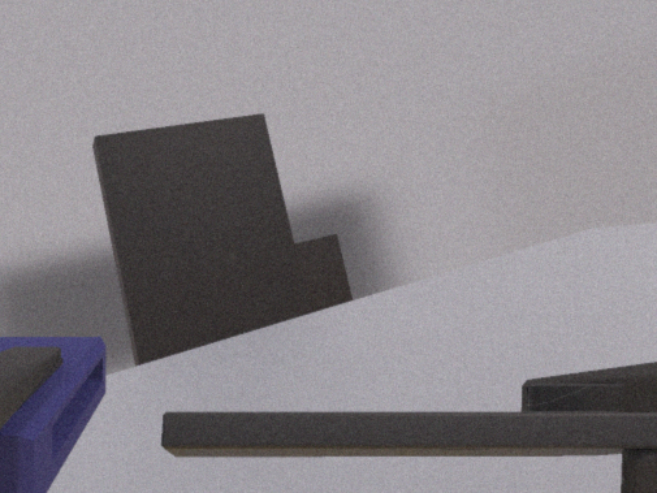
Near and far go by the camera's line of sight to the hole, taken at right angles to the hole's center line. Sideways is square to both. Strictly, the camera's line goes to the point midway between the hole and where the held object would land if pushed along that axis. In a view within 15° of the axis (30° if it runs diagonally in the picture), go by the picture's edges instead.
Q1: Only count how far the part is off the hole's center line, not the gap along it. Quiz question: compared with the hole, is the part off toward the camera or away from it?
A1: Toward it

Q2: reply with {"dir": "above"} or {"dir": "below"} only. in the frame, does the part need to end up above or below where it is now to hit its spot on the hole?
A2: {"dir": "above"}

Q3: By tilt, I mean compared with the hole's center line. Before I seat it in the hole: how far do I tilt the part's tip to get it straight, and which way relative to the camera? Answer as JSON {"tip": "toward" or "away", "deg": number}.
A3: {"tip": "away", "deg": 2}
